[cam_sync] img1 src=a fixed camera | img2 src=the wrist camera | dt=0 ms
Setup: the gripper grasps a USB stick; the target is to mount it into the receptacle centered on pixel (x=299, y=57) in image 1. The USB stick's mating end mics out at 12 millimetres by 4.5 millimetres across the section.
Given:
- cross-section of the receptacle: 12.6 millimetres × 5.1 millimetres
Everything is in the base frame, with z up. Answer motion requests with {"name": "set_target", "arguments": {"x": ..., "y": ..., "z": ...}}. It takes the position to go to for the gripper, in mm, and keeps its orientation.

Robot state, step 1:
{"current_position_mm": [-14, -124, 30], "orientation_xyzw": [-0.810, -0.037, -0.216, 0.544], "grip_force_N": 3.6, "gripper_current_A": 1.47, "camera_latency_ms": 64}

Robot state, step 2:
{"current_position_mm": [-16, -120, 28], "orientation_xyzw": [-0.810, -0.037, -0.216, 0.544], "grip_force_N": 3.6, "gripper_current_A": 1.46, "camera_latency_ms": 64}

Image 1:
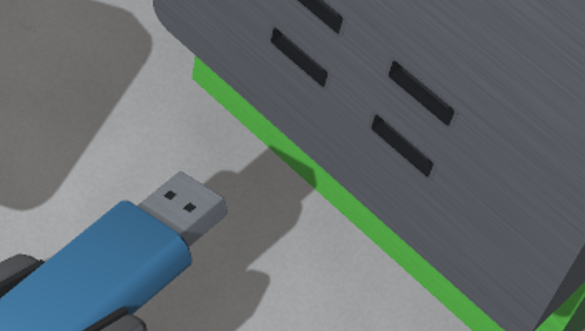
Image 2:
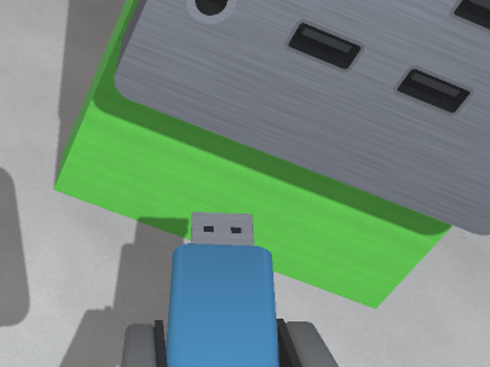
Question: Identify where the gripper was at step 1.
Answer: [-14, -124, 30]
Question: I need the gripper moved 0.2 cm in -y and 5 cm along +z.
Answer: {"name": "set_target", "arguments": {"x": -16, "y": -122, "z": 78}}
